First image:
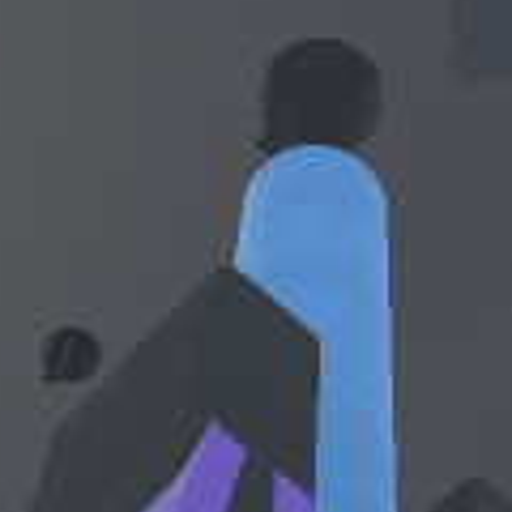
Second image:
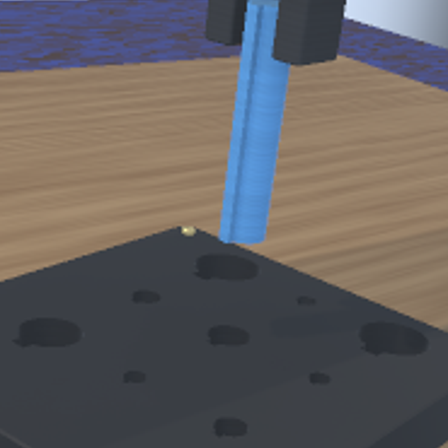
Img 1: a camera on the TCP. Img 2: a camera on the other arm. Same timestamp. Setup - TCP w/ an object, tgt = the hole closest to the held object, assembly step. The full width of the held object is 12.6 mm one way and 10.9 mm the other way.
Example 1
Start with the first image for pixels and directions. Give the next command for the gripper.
It's lined up and straight, so slide it straight in.
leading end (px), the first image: (314, 212)
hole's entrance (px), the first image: (321, 97)
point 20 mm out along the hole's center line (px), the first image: (316, 180)
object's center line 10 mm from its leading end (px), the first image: (311, 266)
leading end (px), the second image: (242, 235)
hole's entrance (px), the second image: (228, 335)
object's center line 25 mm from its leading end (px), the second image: (256, 130)
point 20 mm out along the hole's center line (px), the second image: (238, 261)
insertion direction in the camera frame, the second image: [-0.12, 0.85, 0.52]
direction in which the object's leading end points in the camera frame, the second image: [-0.12, 0.85, 0.52]
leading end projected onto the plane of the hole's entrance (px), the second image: (228, 335)
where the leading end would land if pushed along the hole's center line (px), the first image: (321, 97)
